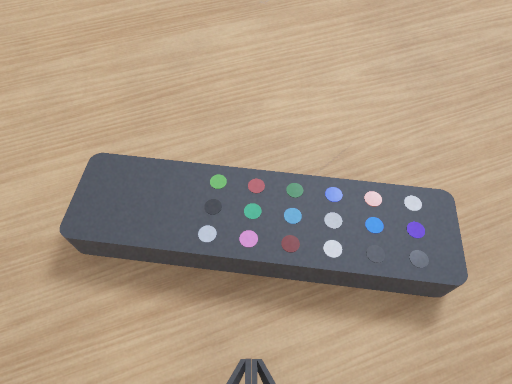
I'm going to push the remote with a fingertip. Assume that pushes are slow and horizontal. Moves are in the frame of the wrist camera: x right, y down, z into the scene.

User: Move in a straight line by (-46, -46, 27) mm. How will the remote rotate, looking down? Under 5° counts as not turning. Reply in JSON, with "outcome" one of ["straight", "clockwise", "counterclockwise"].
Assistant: {"outcome": "clockwise"}

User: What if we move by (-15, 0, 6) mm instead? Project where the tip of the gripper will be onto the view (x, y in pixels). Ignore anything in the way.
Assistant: (210, 356)
